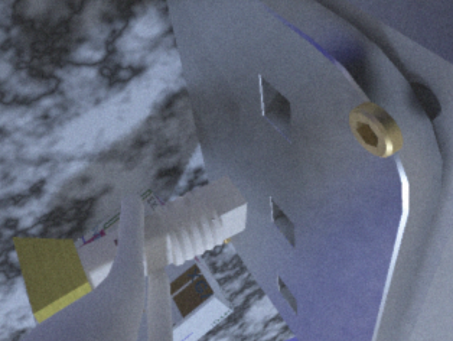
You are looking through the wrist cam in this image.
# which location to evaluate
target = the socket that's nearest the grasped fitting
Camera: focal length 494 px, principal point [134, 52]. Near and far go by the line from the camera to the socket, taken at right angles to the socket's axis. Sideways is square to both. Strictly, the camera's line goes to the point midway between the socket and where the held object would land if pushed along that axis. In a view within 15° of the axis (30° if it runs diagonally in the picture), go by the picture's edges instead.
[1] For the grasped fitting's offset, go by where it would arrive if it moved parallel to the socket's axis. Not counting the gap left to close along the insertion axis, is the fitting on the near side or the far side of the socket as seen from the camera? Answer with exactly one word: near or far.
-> near

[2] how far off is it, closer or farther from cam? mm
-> closer, 10.1 mm

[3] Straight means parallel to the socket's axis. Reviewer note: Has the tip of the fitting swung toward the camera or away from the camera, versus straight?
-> The tip has swung 5° away from the camera.

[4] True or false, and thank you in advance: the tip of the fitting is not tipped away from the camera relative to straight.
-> False

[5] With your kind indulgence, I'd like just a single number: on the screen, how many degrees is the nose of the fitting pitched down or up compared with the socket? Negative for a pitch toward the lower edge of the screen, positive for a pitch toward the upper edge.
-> -4°

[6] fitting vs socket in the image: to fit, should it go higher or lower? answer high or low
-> low

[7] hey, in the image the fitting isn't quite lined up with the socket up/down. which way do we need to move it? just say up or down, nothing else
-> down

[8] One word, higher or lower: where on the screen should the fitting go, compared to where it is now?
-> lower
